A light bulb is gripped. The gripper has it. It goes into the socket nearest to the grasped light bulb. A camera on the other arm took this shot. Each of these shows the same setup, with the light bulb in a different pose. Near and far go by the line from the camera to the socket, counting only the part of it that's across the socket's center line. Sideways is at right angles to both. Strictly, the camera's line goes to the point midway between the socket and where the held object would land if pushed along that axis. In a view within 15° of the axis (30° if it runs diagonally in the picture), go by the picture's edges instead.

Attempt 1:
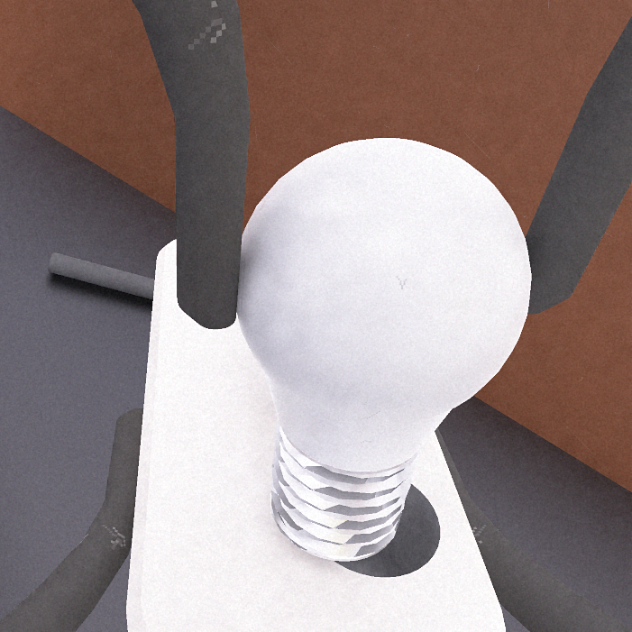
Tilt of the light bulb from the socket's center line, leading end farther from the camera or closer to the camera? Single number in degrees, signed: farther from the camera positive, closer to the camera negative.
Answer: 0
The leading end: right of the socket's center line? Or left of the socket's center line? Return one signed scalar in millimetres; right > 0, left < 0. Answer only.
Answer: -4.0
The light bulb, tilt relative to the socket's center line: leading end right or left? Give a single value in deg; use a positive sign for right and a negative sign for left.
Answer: 0

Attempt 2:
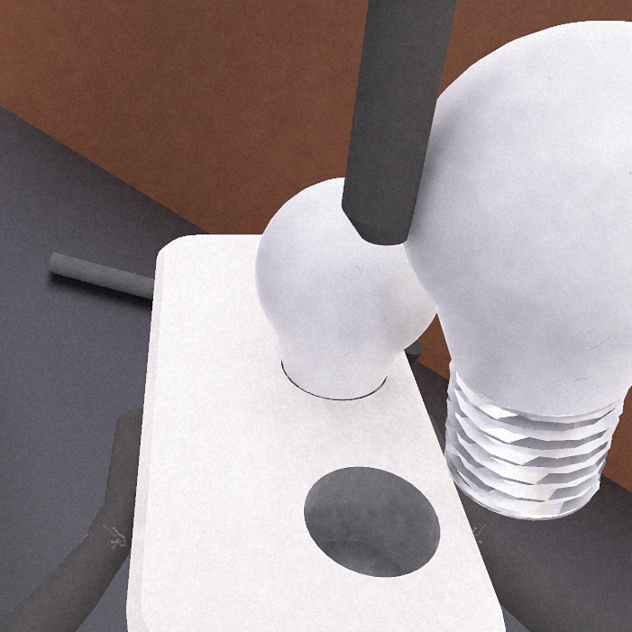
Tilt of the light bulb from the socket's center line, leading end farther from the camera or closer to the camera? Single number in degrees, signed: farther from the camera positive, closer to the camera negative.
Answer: +5
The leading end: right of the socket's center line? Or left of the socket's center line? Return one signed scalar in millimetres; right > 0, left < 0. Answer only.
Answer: +11.7
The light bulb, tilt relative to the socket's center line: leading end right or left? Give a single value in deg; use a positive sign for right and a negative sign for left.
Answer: +8

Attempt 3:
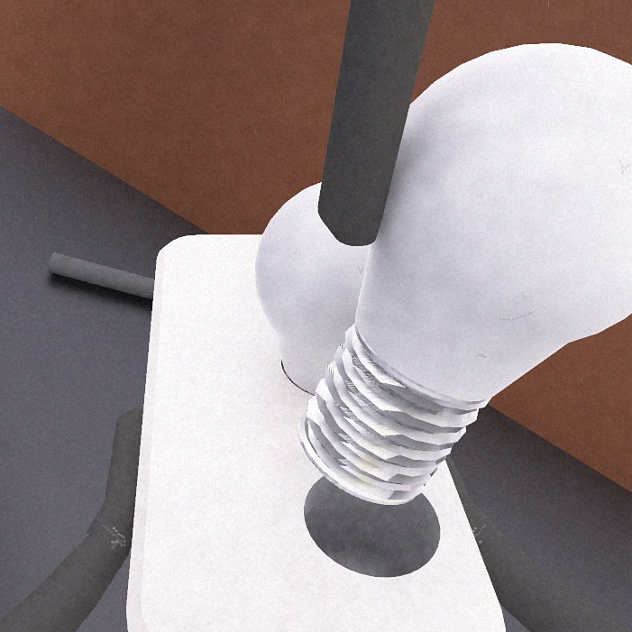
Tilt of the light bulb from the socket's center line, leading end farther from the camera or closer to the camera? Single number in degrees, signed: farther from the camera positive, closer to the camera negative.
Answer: -10
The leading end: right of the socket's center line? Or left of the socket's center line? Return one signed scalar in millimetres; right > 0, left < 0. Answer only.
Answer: -2.6
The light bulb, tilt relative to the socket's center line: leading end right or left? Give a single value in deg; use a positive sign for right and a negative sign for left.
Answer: -16

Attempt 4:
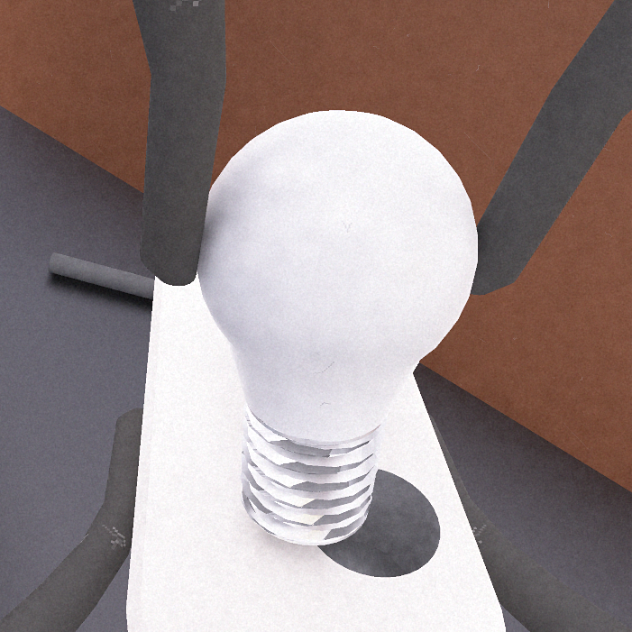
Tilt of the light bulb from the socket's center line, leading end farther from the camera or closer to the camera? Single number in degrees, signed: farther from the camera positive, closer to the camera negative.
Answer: -6
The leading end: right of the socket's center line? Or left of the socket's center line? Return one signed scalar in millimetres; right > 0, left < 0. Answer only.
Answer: -7.2
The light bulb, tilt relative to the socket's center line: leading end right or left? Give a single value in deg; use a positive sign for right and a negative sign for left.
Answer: +2

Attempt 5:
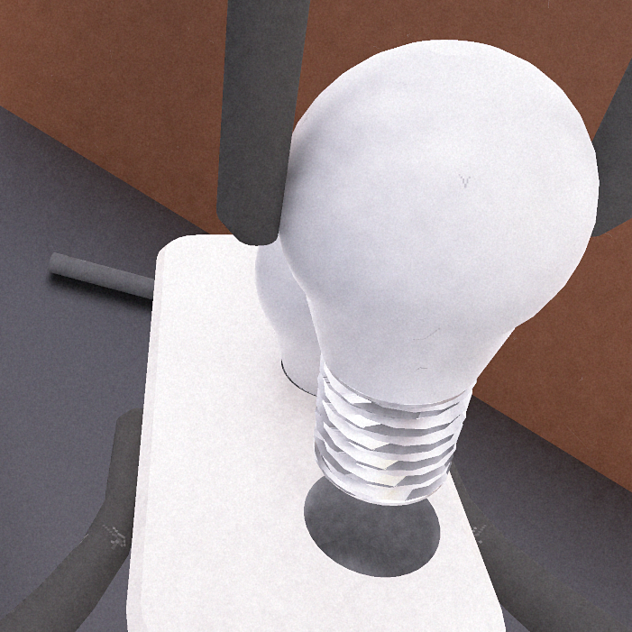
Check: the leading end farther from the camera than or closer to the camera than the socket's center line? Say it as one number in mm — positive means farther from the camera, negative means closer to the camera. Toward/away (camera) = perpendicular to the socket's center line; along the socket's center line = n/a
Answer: +1.4
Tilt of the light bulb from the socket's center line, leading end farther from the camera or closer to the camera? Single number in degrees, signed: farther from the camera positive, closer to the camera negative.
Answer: +1
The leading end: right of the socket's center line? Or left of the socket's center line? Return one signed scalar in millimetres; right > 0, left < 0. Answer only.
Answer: -0.6
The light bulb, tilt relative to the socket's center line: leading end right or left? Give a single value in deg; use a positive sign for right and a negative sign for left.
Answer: +2

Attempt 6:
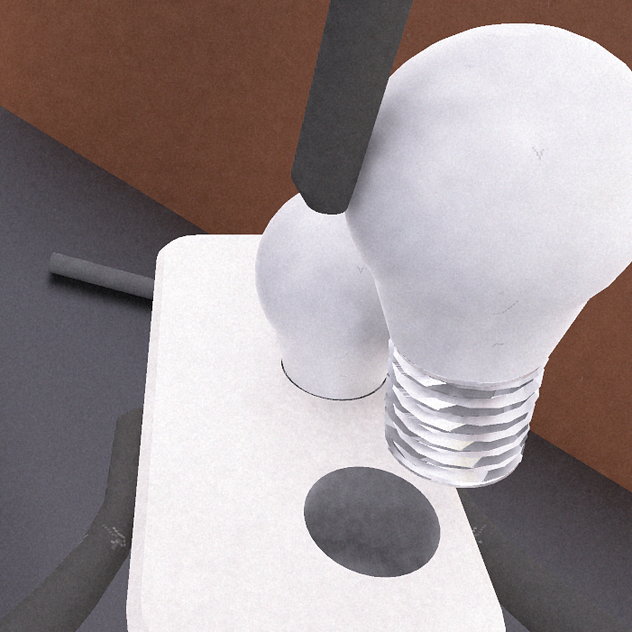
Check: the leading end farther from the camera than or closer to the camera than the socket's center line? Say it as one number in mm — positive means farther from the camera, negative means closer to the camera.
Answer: +5.8
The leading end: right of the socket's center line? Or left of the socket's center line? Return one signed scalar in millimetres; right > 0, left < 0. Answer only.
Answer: +5.6
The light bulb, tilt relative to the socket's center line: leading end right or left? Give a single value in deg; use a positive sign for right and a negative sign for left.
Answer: +6

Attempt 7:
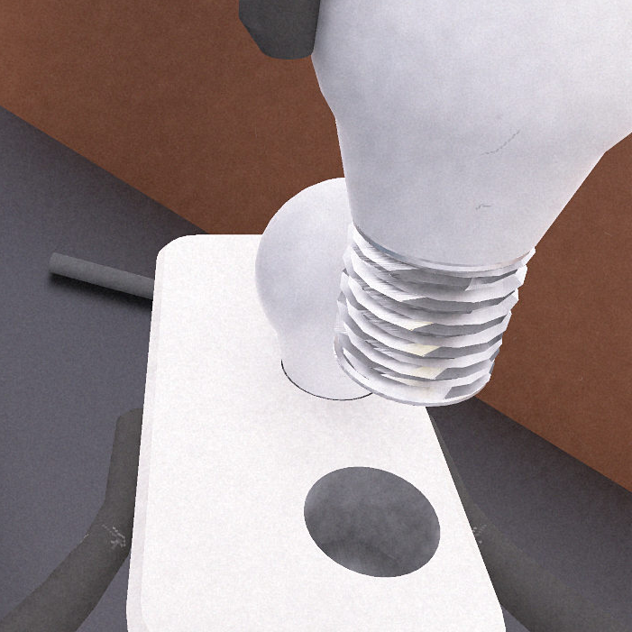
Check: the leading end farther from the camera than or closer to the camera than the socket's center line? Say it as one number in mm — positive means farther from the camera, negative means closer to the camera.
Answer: 0.0
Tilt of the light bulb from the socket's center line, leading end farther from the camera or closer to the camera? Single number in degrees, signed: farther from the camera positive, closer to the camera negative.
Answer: 0
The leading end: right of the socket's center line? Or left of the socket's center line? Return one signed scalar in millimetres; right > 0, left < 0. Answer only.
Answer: 0.0
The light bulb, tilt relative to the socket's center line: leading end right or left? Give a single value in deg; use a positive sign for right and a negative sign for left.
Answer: 0

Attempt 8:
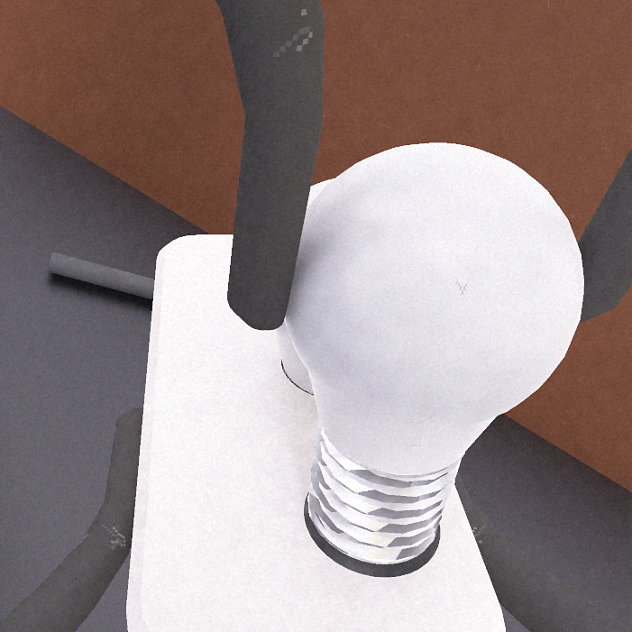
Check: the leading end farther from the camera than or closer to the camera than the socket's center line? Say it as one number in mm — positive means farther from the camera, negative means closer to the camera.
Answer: +0.1
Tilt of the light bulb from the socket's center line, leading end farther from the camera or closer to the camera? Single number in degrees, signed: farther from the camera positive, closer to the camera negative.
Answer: 0
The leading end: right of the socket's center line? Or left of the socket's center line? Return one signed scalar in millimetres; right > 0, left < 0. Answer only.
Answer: -0.1
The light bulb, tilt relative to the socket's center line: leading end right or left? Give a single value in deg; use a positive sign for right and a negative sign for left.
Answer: 0
